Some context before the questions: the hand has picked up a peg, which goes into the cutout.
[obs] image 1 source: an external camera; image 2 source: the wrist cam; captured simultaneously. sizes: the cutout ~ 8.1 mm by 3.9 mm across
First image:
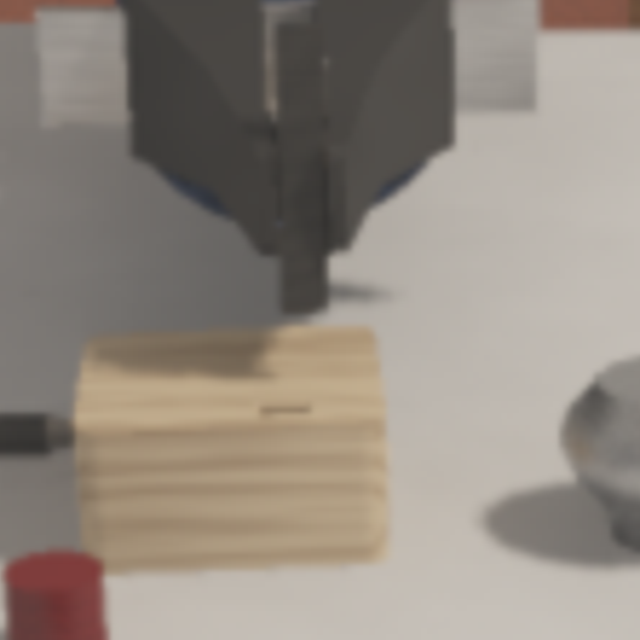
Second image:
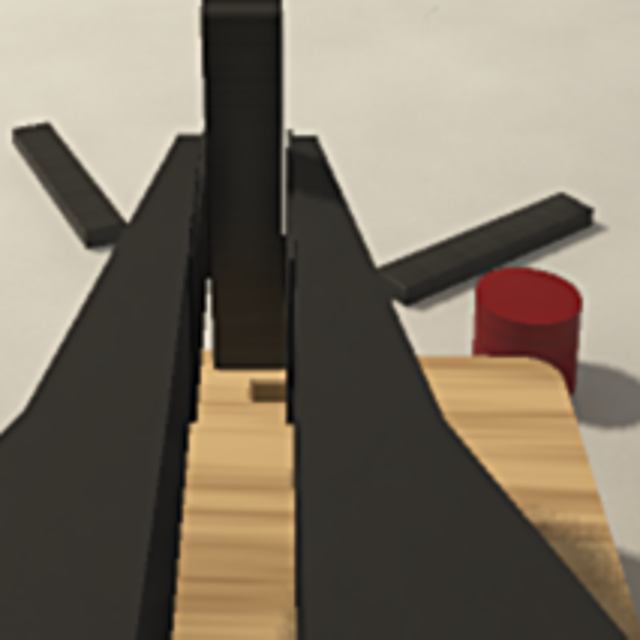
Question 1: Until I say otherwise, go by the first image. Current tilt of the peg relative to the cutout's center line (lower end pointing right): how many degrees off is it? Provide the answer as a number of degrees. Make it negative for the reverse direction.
-0.8
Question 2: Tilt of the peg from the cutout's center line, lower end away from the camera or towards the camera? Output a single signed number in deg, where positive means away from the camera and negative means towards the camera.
-9.8
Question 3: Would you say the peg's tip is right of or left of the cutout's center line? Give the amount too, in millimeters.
Right, 4.0 mm
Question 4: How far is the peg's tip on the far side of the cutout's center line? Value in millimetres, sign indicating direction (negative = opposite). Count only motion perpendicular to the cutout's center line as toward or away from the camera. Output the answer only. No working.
11.7
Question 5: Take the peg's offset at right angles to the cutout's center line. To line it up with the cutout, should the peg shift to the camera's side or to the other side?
the camera's side
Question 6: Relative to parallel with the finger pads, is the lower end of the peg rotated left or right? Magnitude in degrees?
Left, 0.9 degrees
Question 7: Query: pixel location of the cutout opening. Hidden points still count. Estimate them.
(282, 408)
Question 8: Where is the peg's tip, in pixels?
(304, 311)
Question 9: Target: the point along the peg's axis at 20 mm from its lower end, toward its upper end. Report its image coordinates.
(301, 184)
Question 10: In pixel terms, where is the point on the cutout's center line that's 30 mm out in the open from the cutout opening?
(275, 222)
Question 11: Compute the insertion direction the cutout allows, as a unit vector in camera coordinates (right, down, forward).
[0.02, 0.90, 0.43]
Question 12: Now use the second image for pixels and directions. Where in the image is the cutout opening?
(286, 390)
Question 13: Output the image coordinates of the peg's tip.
(249, 360)
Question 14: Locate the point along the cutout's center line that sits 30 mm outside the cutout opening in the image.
(289, 159)
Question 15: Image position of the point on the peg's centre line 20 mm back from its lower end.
(246, 212)
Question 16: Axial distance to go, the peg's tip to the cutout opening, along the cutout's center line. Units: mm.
12.0 mm
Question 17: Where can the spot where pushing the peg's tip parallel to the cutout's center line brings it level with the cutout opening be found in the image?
(249, 454)
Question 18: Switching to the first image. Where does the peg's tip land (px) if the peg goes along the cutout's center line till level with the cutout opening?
(307, 382)
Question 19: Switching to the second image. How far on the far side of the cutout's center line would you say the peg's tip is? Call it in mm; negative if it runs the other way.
-11.7
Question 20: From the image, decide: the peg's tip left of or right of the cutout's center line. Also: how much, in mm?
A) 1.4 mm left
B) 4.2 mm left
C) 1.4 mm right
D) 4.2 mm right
B
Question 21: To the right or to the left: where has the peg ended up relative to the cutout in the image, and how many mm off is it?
To the left, 4.2 mm
